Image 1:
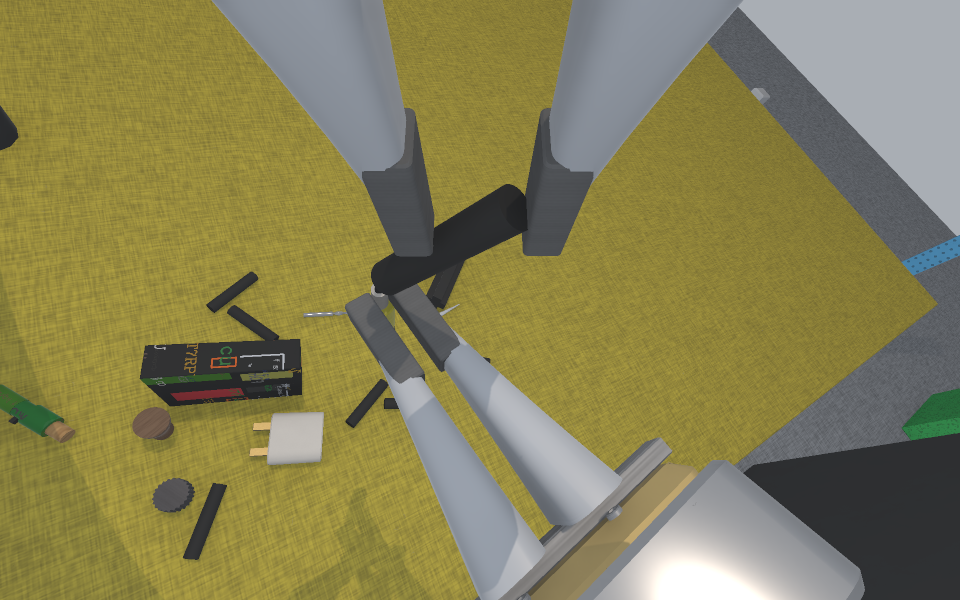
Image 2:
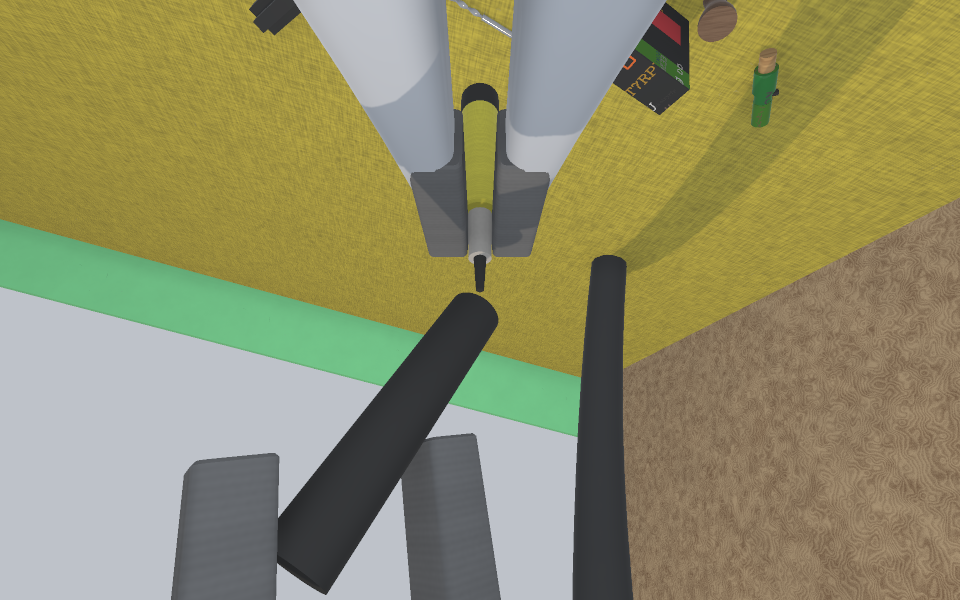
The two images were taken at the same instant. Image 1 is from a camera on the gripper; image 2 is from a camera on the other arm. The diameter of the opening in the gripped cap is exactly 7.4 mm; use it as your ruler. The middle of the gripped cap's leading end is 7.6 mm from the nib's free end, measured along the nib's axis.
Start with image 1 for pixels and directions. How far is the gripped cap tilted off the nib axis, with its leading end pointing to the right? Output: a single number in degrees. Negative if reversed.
-32
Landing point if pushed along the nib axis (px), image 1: (386, 287)
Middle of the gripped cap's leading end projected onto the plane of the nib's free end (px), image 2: (475, 282)
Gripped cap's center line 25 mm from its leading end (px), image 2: (413, 399)
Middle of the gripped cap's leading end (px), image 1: (386, 278)
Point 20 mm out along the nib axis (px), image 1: (376, 253)
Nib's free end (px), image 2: (480, 290)
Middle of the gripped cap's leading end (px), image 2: (475, 312)
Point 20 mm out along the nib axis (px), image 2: (480, 372)
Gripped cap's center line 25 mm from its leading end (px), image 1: (435, 251)
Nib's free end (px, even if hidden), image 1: (378, 279)
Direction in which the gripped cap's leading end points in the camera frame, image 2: [0.43, -0.60, 0.67]
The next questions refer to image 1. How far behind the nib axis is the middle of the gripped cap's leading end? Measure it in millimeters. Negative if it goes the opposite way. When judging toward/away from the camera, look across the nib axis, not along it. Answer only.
-2.6
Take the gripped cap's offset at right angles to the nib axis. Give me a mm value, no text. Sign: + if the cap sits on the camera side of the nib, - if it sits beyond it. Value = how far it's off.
2.6
